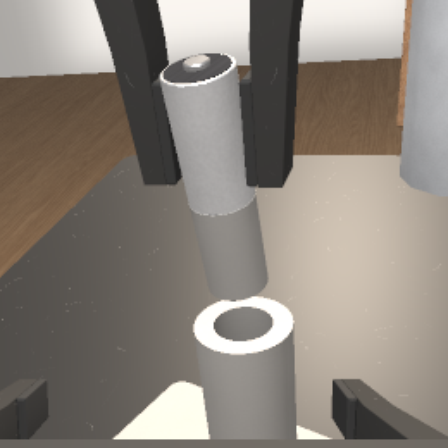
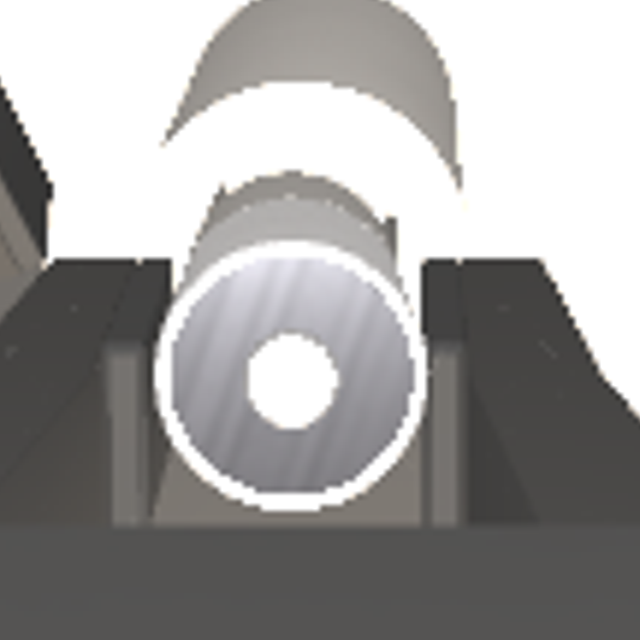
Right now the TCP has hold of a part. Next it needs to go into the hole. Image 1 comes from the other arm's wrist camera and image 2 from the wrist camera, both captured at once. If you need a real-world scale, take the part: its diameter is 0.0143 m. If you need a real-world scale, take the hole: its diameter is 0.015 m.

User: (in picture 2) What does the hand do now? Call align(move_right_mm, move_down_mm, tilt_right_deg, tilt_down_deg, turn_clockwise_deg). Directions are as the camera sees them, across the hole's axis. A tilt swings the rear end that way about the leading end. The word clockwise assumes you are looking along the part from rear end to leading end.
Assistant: align(0.1, 1.2, -2, 8, 0)
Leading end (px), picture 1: [238, 282]
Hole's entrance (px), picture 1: [243, 323]
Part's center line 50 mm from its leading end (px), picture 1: [197, 67]
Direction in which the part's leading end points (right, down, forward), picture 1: [0.18, 0.71, 0.69]
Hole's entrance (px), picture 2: [299, 246]
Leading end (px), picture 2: [291, 271]
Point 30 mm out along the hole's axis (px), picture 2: [281, 355]
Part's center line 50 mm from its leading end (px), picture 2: [291, 376]
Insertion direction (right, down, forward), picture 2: [0.00, -0.19, 0.98]
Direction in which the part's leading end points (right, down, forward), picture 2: [-0.04, -0.06, 1.00]
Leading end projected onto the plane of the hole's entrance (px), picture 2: [298, 231]
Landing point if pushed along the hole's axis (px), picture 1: [242, 326]
